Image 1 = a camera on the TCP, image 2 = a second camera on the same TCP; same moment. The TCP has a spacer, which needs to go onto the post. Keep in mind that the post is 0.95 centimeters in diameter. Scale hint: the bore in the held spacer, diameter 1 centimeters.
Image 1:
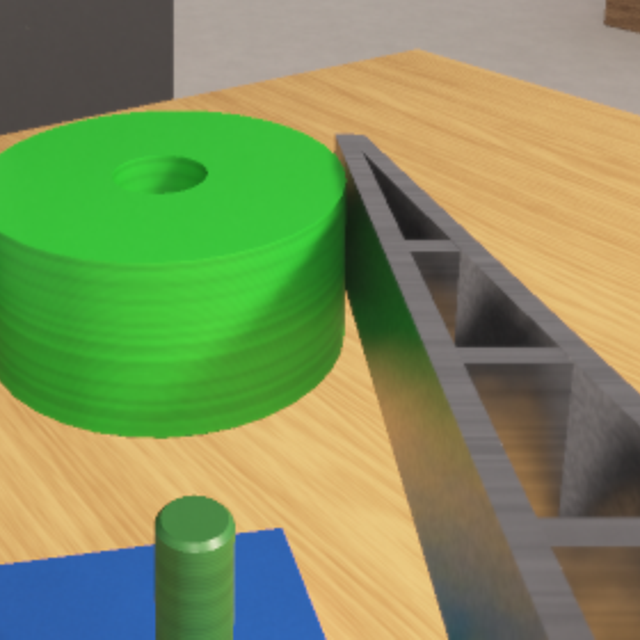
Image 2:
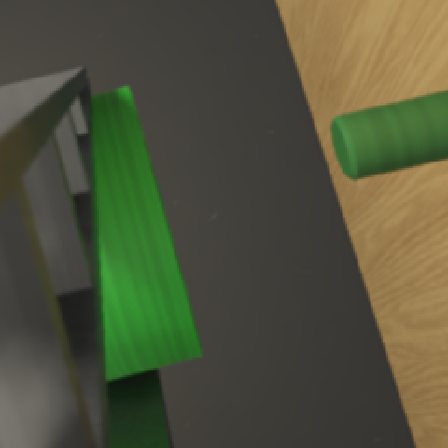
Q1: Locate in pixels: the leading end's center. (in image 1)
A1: (166, 327)

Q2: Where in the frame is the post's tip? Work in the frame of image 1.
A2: (194, 518)

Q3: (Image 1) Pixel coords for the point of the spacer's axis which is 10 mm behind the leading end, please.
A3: (162, 244)

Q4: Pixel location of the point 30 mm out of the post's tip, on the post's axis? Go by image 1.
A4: (195, 285)

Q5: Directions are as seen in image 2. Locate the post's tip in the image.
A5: (340, 148)

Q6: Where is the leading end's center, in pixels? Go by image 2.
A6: (165, 216)

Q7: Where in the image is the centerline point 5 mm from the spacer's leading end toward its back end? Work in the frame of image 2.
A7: (131, 225)

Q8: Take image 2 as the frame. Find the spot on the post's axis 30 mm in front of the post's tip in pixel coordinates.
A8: (133, 195)

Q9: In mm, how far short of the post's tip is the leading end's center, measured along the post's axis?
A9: 26.2 mm

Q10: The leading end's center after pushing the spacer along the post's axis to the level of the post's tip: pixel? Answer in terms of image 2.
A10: (348, 175)

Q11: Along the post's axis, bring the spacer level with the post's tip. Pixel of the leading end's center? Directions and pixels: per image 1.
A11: (167, 532)

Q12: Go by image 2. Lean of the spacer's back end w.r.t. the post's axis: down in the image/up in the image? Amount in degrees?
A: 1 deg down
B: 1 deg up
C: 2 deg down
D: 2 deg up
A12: C

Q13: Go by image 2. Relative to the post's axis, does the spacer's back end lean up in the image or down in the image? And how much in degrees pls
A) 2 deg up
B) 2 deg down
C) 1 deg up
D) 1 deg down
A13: B

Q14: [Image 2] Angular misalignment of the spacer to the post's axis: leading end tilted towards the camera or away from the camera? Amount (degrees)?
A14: Away, 1 deg

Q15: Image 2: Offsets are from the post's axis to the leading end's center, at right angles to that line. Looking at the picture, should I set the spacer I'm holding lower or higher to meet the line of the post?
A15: higher

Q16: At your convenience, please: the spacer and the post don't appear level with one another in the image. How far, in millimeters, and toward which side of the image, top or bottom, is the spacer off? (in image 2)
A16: Toward the bottom, 3.9 mm

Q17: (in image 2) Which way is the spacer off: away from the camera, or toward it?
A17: toward

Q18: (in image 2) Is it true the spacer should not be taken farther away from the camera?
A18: No

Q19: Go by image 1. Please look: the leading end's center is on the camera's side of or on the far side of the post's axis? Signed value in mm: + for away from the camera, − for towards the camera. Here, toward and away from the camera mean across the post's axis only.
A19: -2.3
